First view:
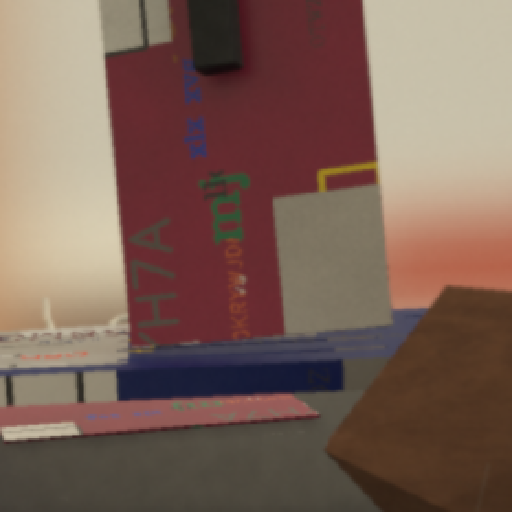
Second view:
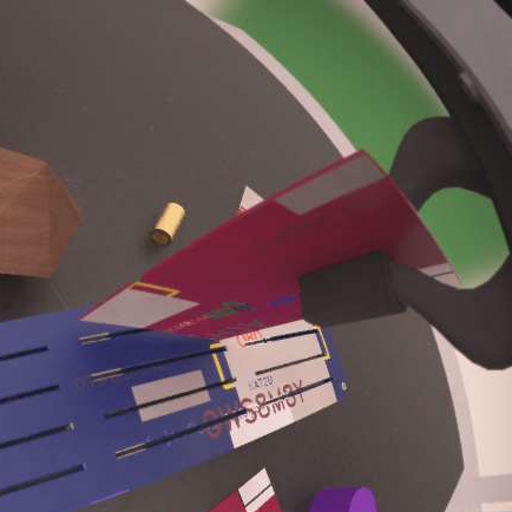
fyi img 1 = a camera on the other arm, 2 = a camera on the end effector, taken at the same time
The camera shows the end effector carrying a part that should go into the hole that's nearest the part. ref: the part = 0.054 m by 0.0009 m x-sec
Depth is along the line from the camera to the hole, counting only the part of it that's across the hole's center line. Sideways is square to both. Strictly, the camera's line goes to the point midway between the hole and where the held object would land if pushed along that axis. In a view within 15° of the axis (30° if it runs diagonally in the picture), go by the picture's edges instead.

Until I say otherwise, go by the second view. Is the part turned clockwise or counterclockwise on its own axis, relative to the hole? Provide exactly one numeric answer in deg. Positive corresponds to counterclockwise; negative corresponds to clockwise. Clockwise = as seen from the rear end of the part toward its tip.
-15
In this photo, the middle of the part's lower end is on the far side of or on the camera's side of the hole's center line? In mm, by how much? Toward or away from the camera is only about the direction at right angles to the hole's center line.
Camera's side, 2.3 mm
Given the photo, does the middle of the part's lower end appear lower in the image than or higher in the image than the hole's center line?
Lower
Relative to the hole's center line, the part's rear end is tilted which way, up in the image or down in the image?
Down
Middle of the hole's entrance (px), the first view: [249, 353]
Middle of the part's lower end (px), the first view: [256, 338]
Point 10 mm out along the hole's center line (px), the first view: [247, 306]
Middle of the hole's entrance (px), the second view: [156, 327]
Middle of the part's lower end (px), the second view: [157, 329]
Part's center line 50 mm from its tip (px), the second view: [280, 283]
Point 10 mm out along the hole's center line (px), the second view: [171, 315]
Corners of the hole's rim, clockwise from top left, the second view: [83, 338], [213, 317], [214, 320], [85, 342]
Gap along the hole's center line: 3.0 mm
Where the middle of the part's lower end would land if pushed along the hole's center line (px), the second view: [153, 332]
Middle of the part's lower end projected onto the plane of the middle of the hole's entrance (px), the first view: [257, 352]
